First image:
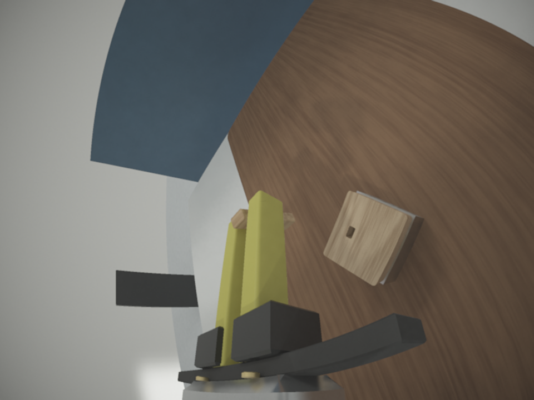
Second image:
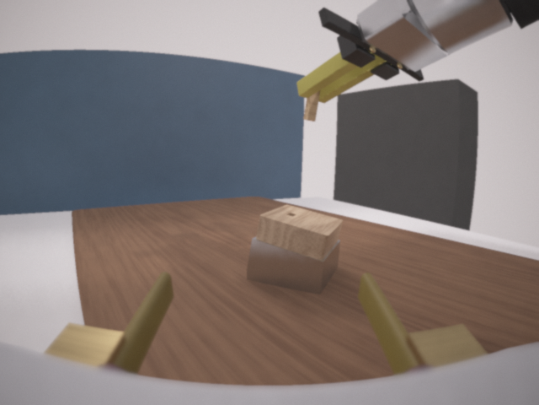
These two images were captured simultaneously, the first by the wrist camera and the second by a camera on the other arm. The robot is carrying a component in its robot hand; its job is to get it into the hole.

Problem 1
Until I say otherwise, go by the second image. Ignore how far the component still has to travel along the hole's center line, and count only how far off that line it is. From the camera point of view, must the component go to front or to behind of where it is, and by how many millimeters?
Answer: To front, 6.8 mm
